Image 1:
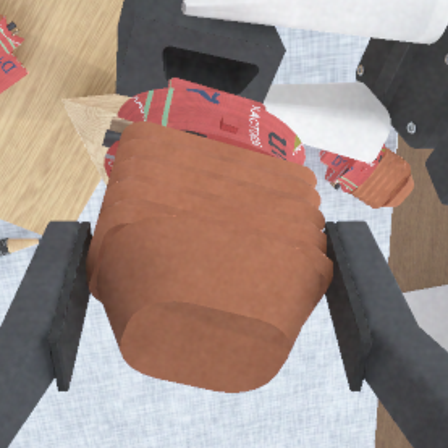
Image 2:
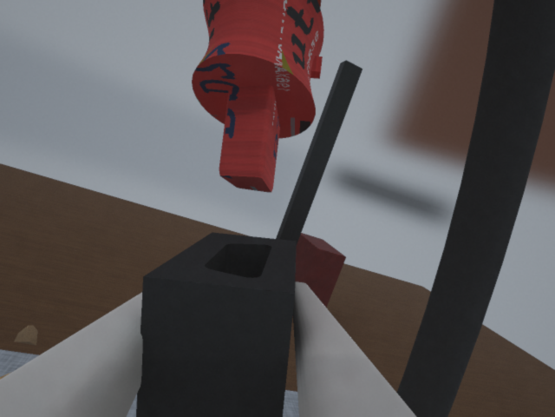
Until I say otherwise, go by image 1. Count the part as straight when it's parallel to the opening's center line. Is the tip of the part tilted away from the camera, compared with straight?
Yes
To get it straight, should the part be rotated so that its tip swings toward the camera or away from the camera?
Toward the camera
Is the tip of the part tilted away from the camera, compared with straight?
Yes
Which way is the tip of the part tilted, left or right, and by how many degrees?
Right, 8 degrees
